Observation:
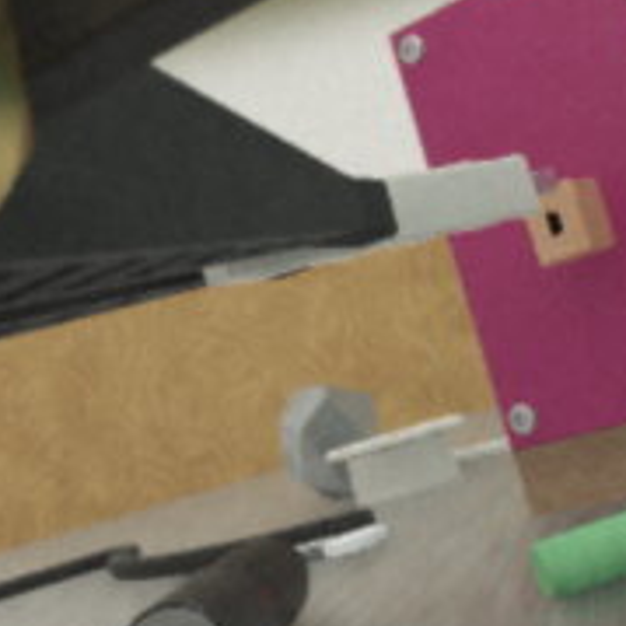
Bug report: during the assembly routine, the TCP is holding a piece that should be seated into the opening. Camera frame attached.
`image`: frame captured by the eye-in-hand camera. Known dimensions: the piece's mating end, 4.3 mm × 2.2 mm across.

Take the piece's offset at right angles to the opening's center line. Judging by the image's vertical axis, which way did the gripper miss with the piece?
Up
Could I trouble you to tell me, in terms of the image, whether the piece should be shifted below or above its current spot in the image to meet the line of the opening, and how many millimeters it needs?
Below, 7 mm
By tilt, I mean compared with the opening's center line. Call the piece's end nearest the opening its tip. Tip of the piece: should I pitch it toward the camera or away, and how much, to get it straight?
Away, 4°
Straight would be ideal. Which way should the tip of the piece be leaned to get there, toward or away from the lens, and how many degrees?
Away from the lens, 4°
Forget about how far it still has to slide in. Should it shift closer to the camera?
No
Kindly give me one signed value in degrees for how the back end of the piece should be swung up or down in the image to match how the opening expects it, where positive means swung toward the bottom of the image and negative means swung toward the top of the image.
-5°
